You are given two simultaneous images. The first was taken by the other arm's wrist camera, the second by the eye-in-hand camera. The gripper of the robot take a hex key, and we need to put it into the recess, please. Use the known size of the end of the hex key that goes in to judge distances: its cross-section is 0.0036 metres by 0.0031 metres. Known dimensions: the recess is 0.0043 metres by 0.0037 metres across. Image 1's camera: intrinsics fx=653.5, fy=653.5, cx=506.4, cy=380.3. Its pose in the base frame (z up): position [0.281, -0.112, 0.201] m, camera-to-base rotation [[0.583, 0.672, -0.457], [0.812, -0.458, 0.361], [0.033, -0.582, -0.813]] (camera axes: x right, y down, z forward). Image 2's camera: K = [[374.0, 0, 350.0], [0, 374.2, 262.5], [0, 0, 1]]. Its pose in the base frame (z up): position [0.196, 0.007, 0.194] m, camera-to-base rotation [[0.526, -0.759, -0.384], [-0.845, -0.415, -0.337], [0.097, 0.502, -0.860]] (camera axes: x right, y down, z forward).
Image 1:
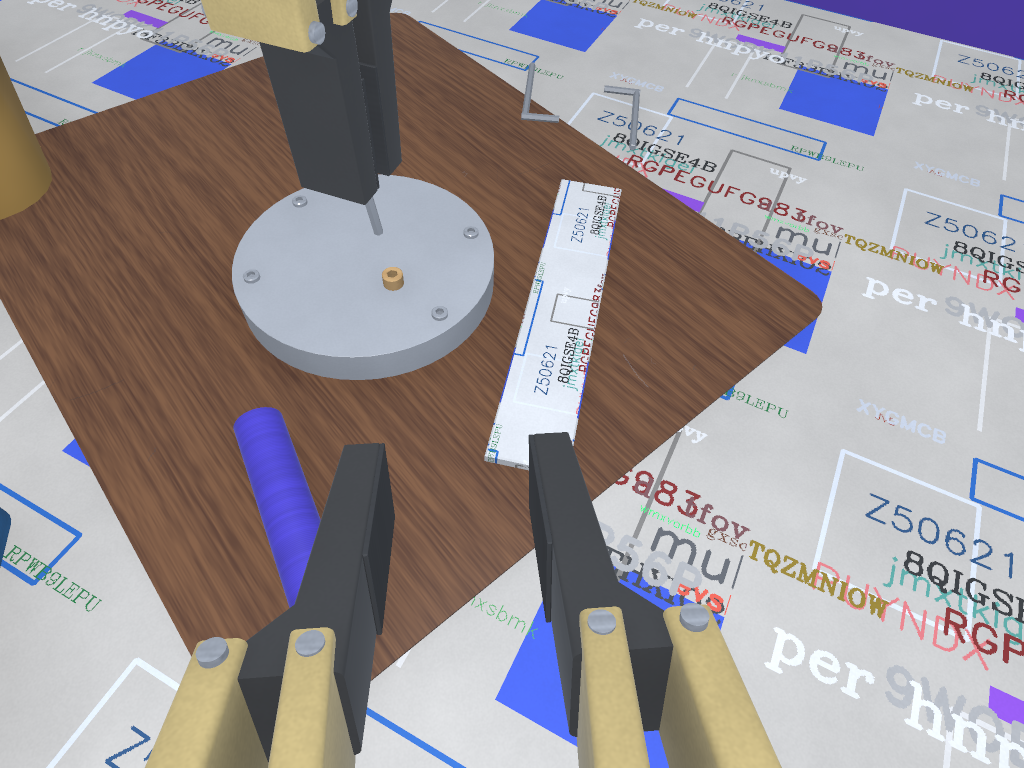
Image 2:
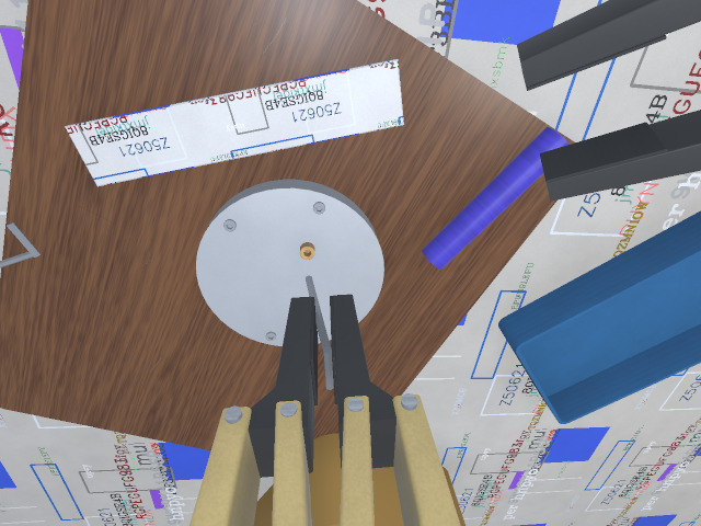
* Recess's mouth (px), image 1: [392, 273]
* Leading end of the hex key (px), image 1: [378, 232]
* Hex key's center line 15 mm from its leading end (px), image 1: [369, 202]
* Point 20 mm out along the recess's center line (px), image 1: [386, 233]
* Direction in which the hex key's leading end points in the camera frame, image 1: [0.04, 0.48, 0.87]
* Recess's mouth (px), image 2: [307, 253]
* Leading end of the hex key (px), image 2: [308, 278]
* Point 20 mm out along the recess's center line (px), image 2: [307, 273]
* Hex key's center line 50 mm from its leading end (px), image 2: [326, 350]
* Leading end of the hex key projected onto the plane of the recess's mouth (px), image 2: [308, 258]
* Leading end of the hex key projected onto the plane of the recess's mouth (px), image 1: [385, 272]
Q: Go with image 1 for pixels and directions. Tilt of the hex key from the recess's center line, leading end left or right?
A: Right
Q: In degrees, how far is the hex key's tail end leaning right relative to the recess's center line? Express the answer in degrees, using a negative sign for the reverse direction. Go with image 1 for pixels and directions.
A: -5
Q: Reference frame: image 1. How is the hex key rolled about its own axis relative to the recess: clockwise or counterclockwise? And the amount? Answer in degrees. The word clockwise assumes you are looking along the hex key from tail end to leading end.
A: Unclear from this view: probably between 19 degrees clockwise and 16 degrees counterclockwise. A closer look or another angle would help.
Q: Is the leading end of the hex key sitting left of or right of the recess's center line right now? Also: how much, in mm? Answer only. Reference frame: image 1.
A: Left, 2.5 mm
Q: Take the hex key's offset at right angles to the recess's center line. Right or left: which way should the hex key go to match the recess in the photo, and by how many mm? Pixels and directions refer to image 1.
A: Right, 2.5 mm
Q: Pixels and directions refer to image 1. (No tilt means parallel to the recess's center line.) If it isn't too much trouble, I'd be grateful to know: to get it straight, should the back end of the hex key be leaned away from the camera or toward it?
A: Away
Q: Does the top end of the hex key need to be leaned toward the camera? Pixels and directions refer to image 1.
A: No
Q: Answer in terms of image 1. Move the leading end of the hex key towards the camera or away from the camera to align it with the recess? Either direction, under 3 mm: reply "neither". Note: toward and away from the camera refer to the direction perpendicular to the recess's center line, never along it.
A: neither
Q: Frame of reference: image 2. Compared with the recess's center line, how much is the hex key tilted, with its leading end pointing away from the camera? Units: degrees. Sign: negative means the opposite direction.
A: -1
